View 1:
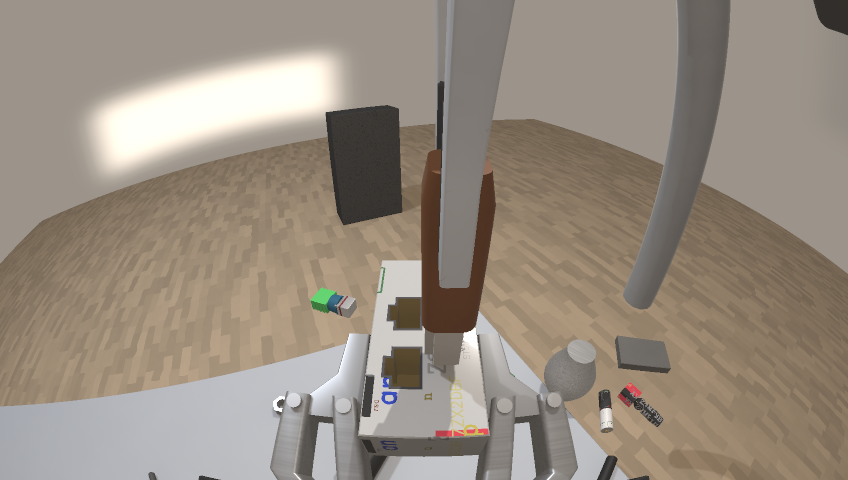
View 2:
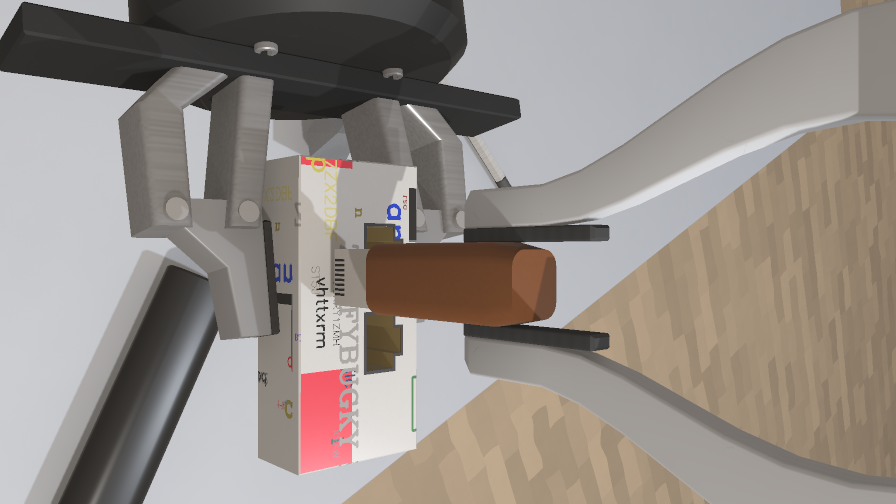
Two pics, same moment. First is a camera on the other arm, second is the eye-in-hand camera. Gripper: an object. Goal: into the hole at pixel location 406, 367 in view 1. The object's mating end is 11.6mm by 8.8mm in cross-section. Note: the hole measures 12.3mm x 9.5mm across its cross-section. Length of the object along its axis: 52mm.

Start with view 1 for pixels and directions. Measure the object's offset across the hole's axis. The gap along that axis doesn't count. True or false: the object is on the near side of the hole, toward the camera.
False
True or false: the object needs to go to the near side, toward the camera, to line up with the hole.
True
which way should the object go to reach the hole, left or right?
left
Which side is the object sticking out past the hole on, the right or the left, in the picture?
right
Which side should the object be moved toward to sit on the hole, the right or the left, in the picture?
left
